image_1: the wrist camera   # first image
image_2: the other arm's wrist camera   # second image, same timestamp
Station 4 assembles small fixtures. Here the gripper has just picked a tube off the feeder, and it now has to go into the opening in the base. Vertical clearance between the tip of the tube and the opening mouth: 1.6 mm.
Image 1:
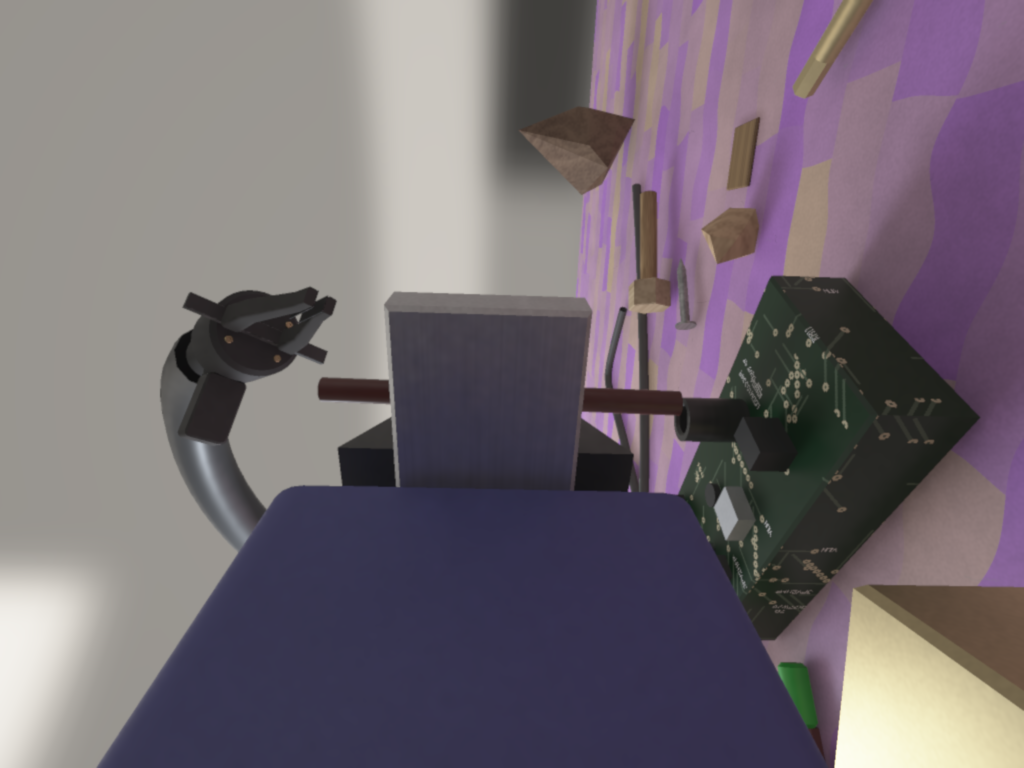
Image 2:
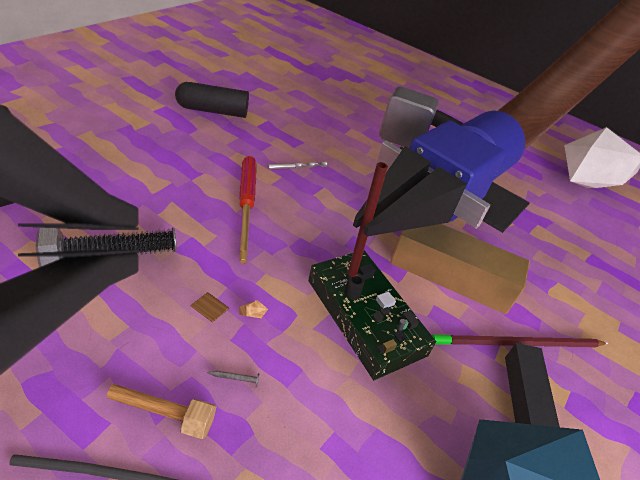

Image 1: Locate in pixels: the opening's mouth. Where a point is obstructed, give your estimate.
(681, 419)
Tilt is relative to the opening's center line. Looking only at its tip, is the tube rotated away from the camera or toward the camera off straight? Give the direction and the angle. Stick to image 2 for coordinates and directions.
Away from the camera, 2°
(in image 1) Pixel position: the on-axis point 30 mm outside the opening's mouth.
(572, 416)
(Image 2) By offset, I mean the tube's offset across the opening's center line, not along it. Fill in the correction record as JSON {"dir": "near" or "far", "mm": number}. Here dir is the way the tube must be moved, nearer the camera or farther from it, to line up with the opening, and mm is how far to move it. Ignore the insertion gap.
{"dir": "near", "mm": 2}
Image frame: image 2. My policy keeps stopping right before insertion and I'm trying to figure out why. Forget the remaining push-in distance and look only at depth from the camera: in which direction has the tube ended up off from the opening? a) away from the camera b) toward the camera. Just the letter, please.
a
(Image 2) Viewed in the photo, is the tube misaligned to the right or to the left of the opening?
Left
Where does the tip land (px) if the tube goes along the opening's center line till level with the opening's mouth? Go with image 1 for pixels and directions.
(684, 403)
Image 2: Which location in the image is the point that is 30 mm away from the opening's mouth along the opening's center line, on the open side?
(366, 249)
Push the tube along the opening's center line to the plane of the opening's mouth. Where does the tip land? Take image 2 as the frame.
(351, 274)
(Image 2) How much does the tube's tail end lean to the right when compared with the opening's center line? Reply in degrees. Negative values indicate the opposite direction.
-1
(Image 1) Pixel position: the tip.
(678, 403)
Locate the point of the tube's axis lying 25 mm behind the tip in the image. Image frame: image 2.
(358, 249)
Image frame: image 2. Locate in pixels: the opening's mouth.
(356, 279)
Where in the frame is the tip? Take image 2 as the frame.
(352, 273)
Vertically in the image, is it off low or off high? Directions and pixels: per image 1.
High
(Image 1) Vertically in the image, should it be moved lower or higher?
Lower
